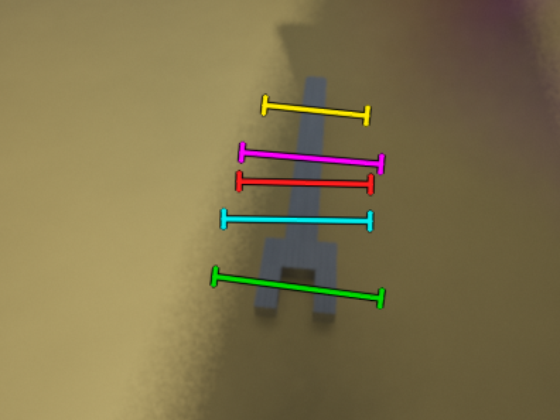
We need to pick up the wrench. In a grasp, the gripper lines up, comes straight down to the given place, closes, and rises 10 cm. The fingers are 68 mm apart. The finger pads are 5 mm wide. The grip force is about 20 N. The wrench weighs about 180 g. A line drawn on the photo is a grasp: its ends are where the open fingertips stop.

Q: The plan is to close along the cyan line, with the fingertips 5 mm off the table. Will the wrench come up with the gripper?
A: Yes.
